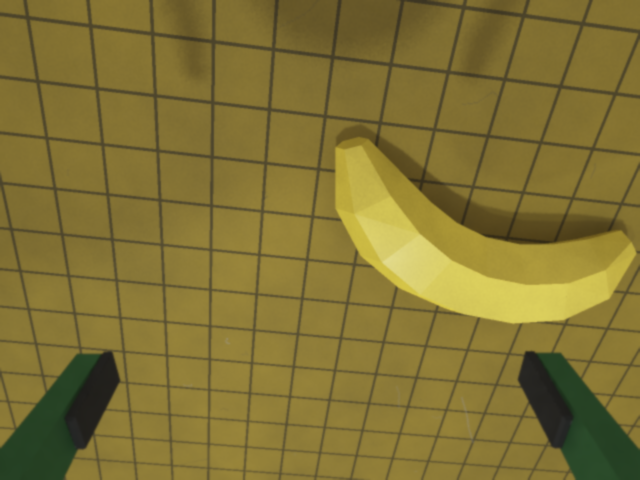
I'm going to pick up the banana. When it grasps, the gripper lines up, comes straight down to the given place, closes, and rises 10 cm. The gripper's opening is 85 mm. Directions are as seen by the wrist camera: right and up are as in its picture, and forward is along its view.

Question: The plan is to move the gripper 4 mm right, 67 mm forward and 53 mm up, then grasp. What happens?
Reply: A finger catches its edge, and pushes it aside.

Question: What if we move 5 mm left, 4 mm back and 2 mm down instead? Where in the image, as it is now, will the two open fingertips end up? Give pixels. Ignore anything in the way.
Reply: (83, 379) and (502, 378)

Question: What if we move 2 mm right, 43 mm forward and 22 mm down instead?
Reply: (184, 401) and (465, 400)

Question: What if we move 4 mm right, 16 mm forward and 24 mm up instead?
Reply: (162, 248) and (508, 247)

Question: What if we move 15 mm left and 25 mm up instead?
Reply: (45, 245) and (448, 244)

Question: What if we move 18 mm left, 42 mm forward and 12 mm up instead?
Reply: (118, 289) and (400, 288)
